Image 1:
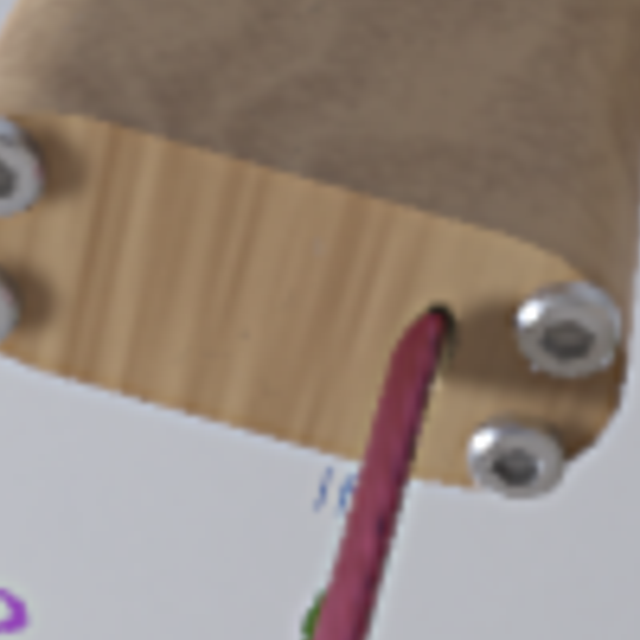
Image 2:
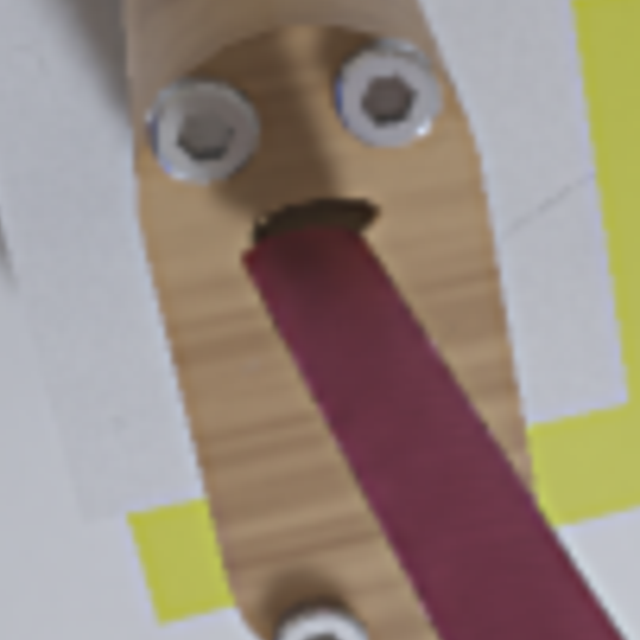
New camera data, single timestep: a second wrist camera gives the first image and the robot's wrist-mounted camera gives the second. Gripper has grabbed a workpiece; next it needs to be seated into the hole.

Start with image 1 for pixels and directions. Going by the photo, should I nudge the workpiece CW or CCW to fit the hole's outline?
Nudge it 7° CCW.
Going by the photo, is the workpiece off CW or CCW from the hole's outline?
It's off 7° CW.
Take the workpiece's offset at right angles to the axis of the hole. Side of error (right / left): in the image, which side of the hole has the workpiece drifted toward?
Left
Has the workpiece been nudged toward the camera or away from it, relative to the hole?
Toward it
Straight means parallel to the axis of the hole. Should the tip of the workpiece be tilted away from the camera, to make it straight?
Yes
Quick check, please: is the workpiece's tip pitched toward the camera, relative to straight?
Yes
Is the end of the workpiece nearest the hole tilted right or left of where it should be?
right
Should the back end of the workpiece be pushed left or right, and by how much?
Right, 2°
